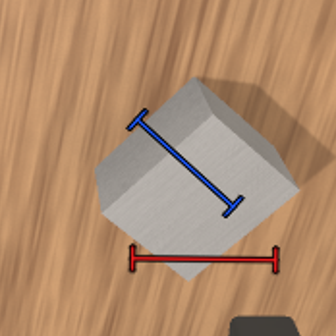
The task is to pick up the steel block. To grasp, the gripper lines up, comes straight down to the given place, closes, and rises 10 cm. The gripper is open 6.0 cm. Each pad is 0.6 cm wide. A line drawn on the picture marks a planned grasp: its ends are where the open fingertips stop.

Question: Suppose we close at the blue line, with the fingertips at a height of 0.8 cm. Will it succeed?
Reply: Yes.
